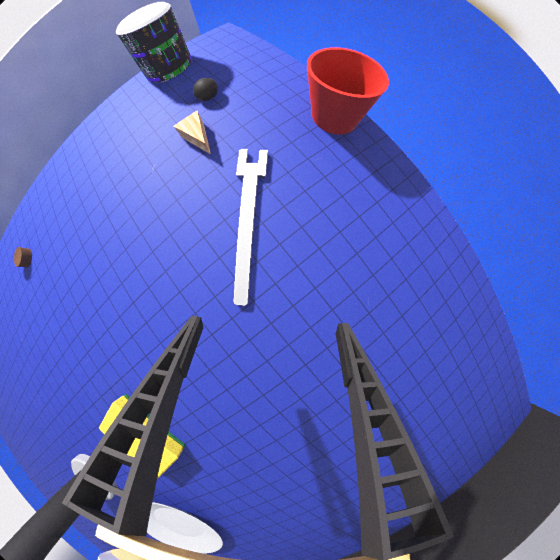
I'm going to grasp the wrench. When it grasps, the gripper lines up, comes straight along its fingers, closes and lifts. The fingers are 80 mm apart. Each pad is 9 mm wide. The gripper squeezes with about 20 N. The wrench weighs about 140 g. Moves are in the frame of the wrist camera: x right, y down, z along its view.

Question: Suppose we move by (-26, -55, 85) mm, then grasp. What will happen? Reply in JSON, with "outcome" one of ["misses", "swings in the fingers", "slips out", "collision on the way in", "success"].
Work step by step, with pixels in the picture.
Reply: Open fingertips: (204, 248) and (288, 250)
Their height above the table: 7 mm
Way in: clear.
The fingers overlap it by 4 mm from their tips.
Width at the pads: 12 mm
Once gripped, the pads press on it head-on.
Weight: about 140 g
Center of mass: (247, 215)
The pads can hold that.
Answer: {"outcome": "success"}
